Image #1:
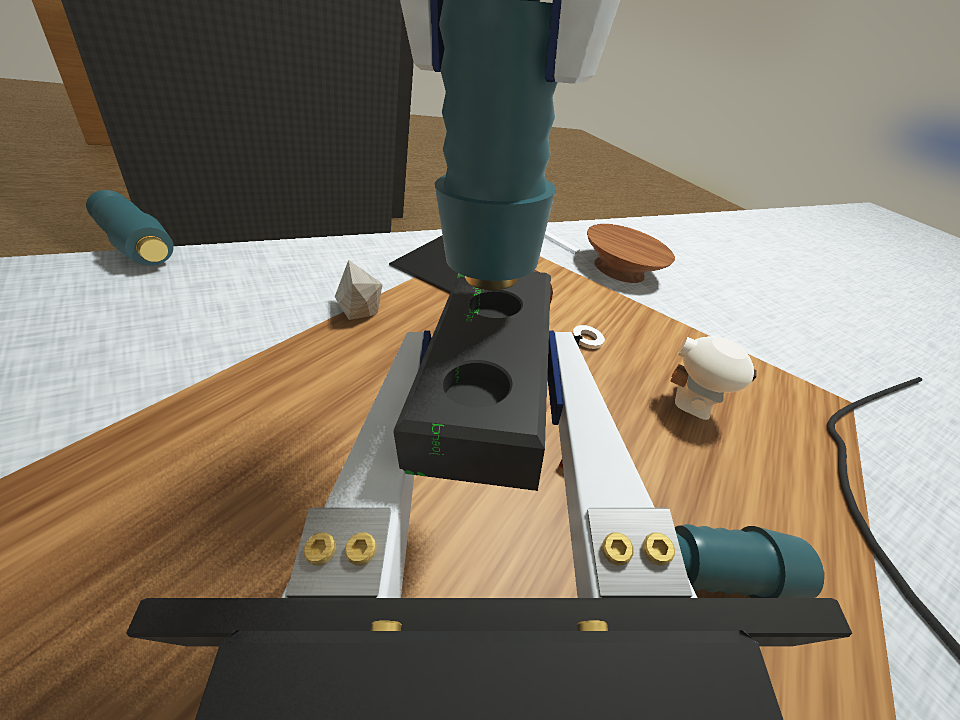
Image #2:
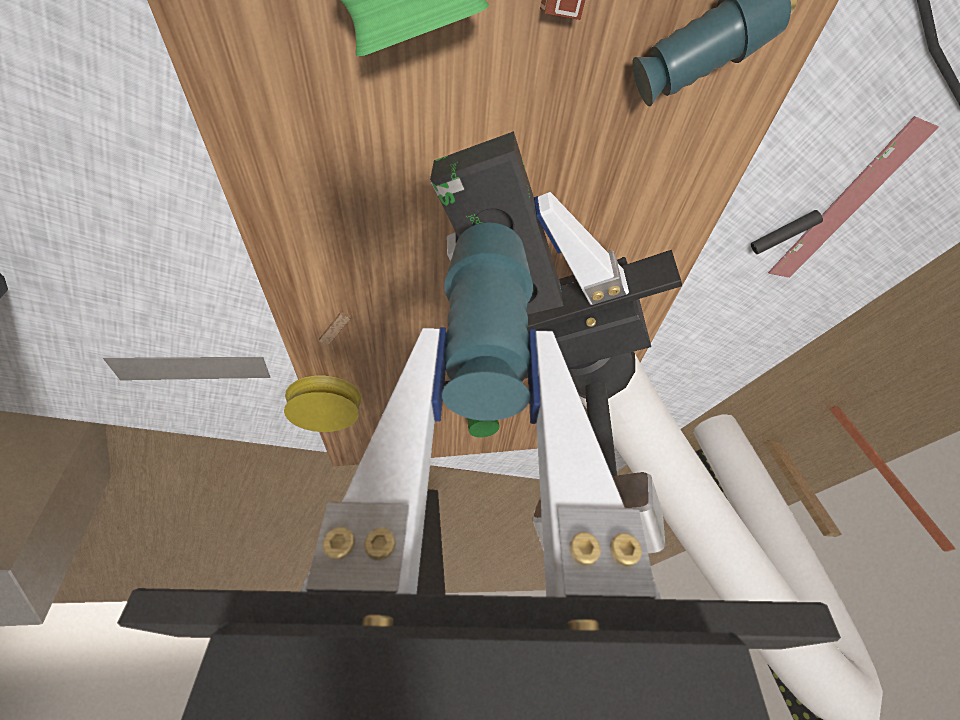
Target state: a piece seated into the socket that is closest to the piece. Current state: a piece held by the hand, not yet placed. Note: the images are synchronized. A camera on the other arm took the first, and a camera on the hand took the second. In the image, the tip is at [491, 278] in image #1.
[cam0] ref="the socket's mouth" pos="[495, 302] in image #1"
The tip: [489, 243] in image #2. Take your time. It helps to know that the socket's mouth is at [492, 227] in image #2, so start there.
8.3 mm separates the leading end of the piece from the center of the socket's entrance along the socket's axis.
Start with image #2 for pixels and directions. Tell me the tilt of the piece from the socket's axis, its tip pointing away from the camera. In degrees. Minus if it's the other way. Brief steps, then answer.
If it were straight, the piece would be seen about 37° from end-on
It's seen about 36° from end-on
Its back end leans 37 - 36 = 1° nearer to the camera, so its tip points further from the camera
Final answer: +1
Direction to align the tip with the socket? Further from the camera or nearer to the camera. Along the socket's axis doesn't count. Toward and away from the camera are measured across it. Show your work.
Image #2: tip at [489, 243], socket at [492, 227]
Image #1: tip at [491, 278], socket at [495, 302]
Let g be the gap along the axis, d the offset away from image #2's camera, and s the offset to the right in image #2
s ≈ -1.1 mm
In image #2 it looks 5.6 mm out along the axis: 0.57 g + 0.82 d = 5.6
In image #1 it looks 6.9 mm out along the axis: 0.86 g - 0.45 d - 0.23 s = 6.9
Solving: g = 8.3 mm, d = 1.1 mm
Final answer: Nearer
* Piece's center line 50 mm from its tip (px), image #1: [500, 62]
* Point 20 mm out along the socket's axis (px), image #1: [498, 237]
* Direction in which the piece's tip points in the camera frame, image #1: [-0.04, 0.79, 0.62]
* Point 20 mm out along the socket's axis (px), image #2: [492, 261]
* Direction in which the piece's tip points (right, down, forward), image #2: [0.02, -0.79, 0.62]
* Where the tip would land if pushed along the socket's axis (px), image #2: [490, 230]
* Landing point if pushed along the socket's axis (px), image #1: [490, 303]
